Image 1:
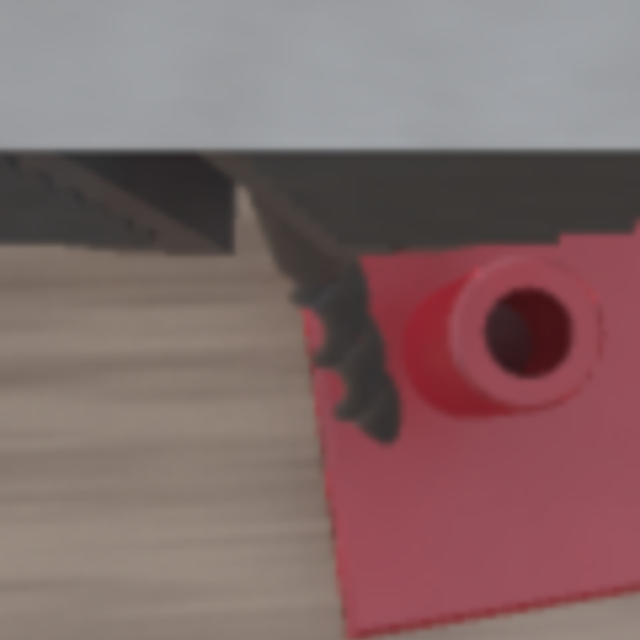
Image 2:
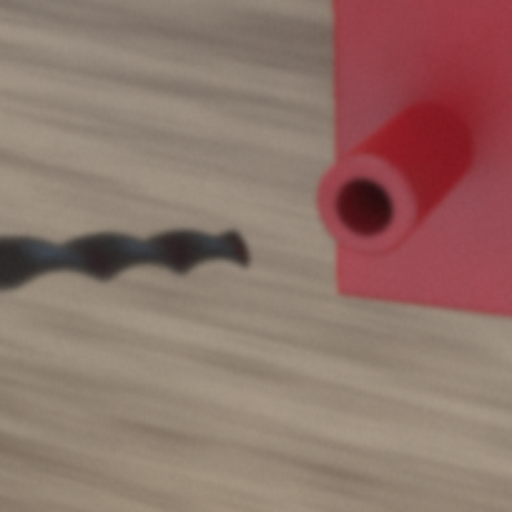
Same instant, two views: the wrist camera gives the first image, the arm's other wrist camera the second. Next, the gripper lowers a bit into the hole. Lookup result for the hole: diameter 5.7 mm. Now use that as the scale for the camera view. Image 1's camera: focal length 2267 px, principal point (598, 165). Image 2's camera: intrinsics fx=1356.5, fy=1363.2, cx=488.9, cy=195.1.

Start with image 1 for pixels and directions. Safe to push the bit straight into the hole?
No. Tilt the bit's back end 13 degrees right and 15 degrees down in the image, pivoting on its leading end. Shift the bit 10.1 mm right and 5.5 mm up in the image. Then slide it straight in.
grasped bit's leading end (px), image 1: (372, 420)
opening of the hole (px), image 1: (529, 332)
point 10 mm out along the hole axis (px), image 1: (564, 322)
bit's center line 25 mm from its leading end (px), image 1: (323, 276)
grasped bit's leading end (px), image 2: (239, 248)
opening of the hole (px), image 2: (364, 207)
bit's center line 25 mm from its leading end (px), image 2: (45, 260)
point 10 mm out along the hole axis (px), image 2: (324, 244)
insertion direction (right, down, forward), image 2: [0.26, -0.30, 0.92]
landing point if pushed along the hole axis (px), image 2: (256, 234)
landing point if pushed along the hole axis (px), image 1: (363, 421)
